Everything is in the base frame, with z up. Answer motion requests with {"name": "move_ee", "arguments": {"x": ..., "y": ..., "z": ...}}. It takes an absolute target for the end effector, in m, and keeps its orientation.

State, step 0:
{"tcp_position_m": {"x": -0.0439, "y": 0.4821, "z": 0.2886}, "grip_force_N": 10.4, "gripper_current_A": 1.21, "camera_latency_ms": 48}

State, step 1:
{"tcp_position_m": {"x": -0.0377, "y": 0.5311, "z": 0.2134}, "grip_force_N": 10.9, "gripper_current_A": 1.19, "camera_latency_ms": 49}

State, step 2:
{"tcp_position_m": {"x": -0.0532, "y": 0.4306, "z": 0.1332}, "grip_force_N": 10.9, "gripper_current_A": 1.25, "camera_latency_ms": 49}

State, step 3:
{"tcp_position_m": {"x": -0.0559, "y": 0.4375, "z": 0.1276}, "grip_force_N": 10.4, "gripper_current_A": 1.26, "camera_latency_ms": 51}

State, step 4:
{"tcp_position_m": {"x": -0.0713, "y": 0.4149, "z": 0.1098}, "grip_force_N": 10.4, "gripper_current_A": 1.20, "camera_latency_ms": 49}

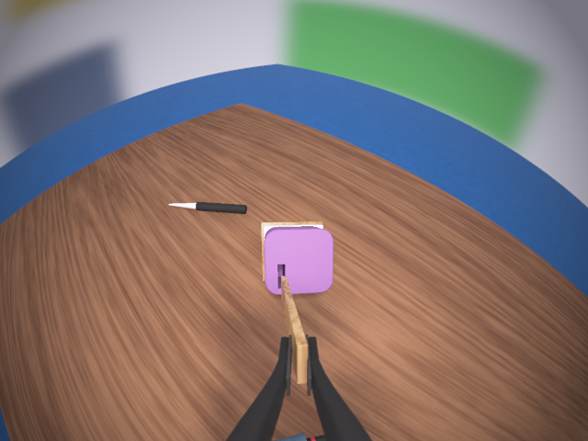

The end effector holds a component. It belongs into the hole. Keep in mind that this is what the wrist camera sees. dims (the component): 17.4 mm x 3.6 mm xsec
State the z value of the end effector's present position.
0.1098
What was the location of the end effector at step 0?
{"x": -0.0439, "y": 0.4821, "z": 0.2886}
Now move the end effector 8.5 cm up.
{"name": "move_ee", "arguments": {"x": -0.0713, "y": 0.4149, "z": 0.1948}}
